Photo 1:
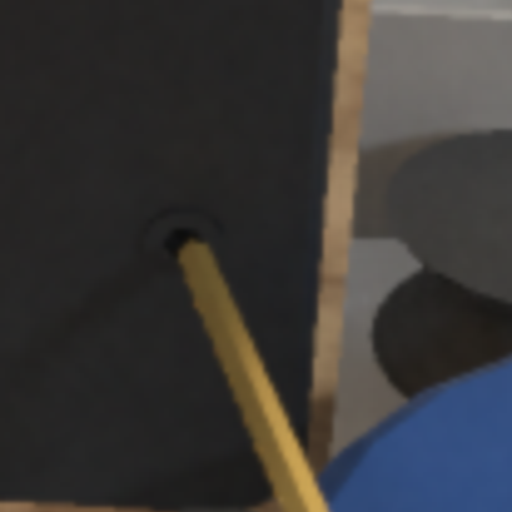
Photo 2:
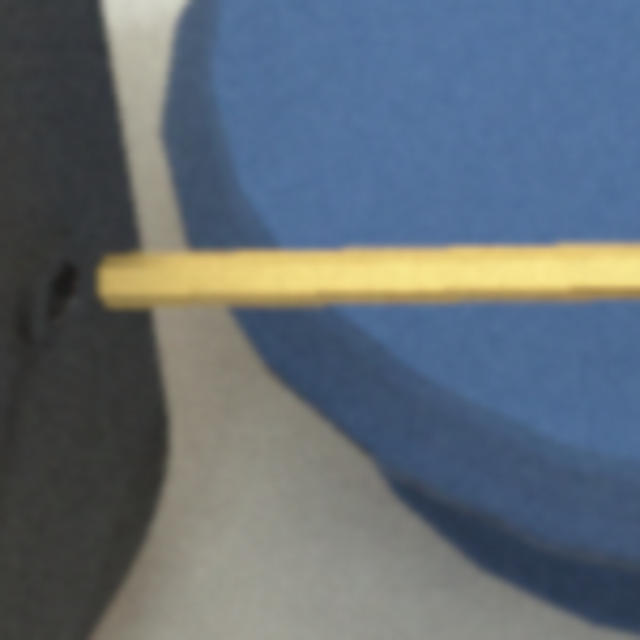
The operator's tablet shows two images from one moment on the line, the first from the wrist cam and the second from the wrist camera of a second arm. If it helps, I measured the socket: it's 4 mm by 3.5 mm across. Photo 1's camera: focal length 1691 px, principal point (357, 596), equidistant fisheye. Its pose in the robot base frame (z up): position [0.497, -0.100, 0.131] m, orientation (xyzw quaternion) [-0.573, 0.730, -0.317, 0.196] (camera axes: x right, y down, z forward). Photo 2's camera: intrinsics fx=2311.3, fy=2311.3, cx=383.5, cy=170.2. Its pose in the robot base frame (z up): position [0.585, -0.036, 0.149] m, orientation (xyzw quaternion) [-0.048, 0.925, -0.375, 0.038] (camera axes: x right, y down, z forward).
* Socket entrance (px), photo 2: (62, 291)
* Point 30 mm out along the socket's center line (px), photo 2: (533, 440)
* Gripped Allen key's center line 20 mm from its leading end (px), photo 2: (436, 275)
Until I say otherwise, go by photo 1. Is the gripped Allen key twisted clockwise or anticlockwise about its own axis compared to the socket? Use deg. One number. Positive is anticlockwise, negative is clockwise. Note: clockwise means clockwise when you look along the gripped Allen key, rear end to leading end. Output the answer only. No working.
-17
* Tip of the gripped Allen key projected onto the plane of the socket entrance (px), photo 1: (196, 239)
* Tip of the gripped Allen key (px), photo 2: (104, 281)
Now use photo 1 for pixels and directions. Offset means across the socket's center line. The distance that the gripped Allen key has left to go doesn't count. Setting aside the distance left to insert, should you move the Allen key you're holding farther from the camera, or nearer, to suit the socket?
Farther
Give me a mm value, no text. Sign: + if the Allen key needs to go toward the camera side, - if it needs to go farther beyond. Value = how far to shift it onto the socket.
-1.0
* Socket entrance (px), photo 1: (184, 246)
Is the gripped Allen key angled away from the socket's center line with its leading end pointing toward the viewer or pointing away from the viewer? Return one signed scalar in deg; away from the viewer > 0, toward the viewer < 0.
9
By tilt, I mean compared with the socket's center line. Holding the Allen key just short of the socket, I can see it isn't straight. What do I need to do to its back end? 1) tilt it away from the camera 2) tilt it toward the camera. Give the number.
1
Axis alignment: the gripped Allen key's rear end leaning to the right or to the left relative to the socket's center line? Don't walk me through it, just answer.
Right
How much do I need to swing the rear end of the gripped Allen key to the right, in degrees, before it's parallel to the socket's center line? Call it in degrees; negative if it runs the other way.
-16
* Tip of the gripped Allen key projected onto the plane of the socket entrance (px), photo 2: (69, 270)
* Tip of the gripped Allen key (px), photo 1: (193, 254)
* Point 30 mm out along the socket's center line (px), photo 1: (145, 474)
